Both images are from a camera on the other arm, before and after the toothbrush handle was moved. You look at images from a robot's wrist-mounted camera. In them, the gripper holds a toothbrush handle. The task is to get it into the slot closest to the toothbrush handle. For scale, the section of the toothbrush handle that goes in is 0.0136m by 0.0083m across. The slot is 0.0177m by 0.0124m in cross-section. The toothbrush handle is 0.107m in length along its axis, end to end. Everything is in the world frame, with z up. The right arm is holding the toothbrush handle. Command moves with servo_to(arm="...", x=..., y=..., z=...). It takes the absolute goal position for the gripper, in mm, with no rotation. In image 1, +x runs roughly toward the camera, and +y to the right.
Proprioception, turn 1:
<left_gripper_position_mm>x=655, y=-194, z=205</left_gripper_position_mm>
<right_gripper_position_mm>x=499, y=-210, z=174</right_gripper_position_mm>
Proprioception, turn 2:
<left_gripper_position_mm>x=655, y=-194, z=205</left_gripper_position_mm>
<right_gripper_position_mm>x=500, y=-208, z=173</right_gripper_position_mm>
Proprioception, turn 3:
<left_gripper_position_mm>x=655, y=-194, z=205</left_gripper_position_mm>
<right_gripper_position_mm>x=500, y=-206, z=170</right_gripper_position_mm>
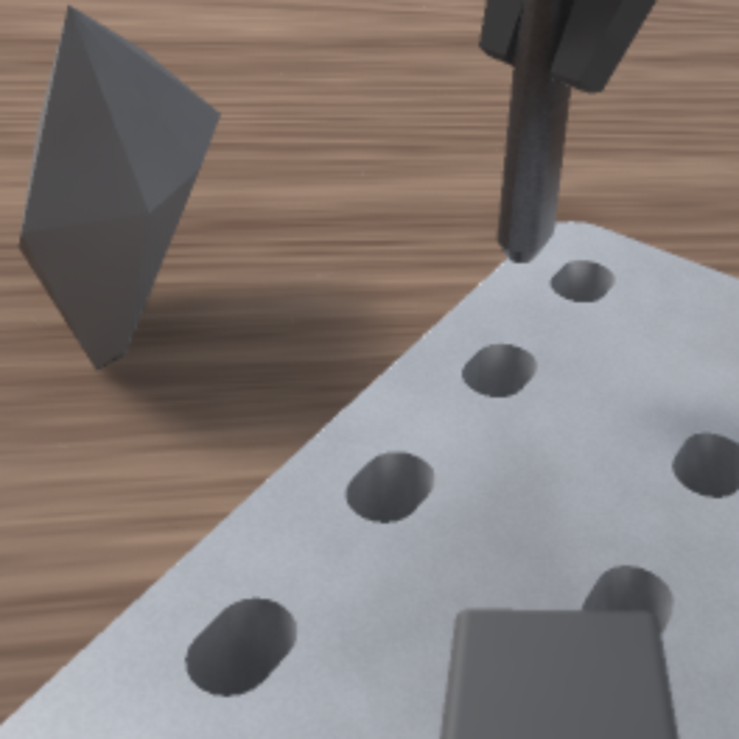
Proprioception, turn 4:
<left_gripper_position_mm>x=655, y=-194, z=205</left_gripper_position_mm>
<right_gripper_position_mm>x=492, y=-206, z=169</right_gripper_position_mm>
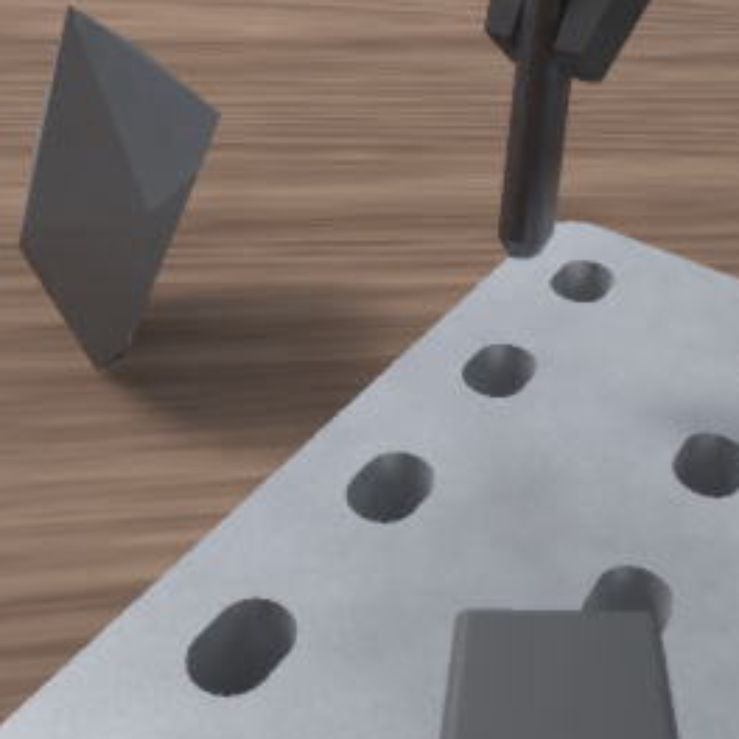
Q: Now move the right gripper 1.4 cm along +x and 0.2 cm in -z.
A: servo_to(arm="right", x=506, y=-206, z=167)
